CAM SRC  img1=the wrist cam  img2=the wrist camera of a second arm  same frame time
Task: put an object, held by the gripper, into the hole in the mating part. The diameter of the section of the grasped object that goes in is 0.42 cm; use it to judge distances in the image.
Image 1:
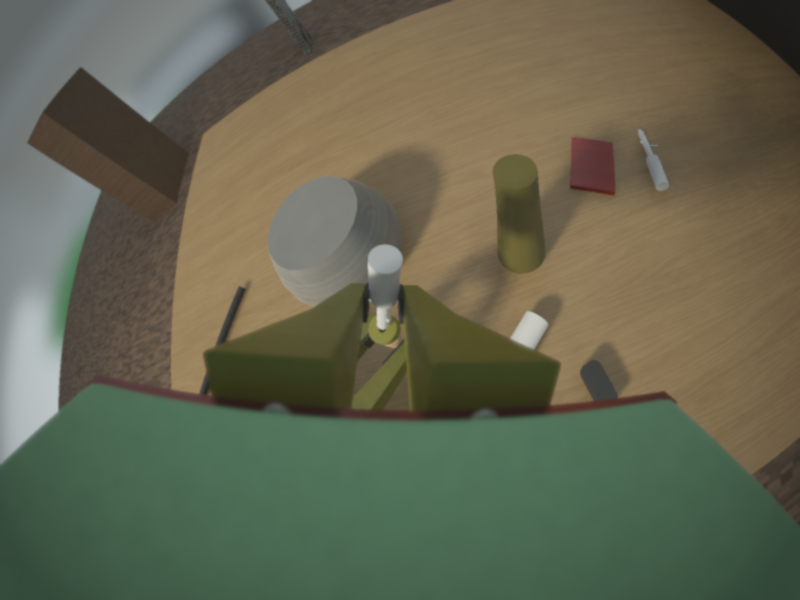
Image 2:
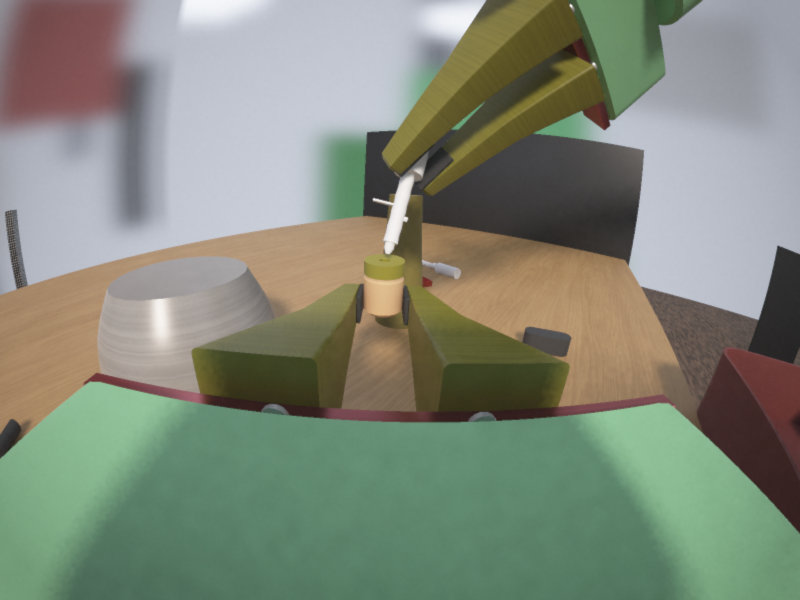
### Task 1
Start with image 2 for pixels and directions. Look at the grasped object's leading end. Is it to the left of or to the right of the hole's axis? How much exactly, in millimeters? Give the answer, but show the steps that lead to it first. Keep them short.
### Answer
Tip at (387, 253), hole at (384, 259)
Gap along the axis ≈ 2.4 mm
Pushed straight in, it lands at (387, 259)
Its miss has a component of 2.4 px right
Scale that way ≈ 2.34 px/mm
Offset = 2.4 / 2.34 = 1.0 mm
So: Right, 1.0 mm
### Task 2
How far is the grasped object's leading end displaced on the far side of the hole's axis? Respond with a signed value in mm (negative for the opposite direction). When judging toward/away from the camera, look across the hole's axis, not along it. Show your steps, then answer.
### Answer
Image 2: tip at (387, 253), hole at (384, 259)
Image 1: tip at (382, 327), hole at (382, 328)
Let g be the gap along the axis, d the offset away from image 2's camera, and s the offset to the right in image 2
s ≈ 1.0 mm
In image 2 it looks 2.6 mm out along the axis: 0.95 g + 0.3 d = 2.6
In image 1 it looks -0.8 mm across the axis (down is positive): -0.95 d + 0.32 s = -0.8
Solving: g = 2.4 mm, d = 1.2 mm
So: 1.2
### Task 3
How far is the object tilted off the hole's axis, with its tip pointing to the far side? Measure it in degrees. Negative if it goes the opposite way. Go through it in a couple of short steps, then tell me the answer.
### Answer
If it were straight, the object would be seen about 73° from end-on
It's seen about 99° from end-on
Its rear end leans 99 - 73 = 26° to the far side, so its tip points to the near side
So: -26
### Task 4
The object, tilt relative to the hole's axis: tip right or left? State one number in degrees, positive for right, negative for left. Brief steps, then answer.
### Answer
Tip at (387, 253)
30 mm back along its center line: (404, 190)
If it were straight, that would be at (391, 183)
The difference has a component of 14.3 px right
At about 2.36 px/mm, that's 14.3 / 2.36 = 6.1 mm
Its rear end leans asin(6.1 / 30) = 12° that way, so its tip points left
So: -12
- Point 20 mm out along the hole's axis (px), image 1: (365, 321)
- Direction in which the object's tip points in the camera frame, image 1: [-0.06, 0.44, 0.90]
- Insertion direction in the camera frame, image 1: [0.39, 0.24, 0.89]
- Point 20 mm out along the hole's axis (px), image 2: (387, 213)
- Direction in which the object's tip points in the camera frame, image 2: [-0.24, 0.97, -0.04]
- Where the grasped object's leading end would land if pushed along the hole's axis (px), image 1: (384, 327)
